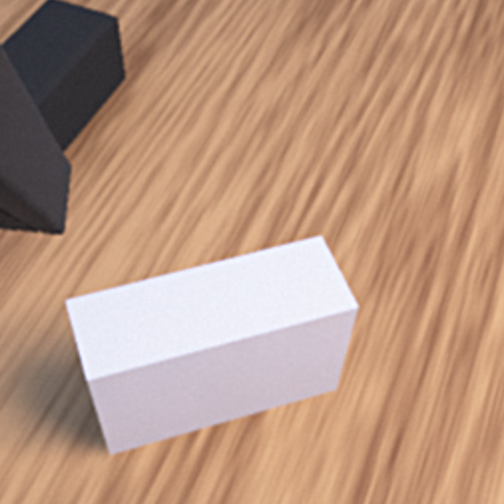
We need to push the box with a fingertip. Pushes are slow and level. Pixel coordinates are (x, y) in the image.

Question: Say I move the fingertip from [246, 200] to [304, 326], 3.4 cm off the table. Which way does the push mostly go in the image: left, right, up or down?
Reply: down

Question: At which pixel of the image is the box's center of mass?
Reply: [212, 348]

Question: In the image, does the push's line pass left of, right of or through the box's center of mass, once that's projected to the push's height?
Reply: Right of it

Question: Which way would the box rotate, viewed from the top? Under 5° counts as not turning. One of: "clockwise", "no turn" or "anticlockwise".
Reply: clockwise
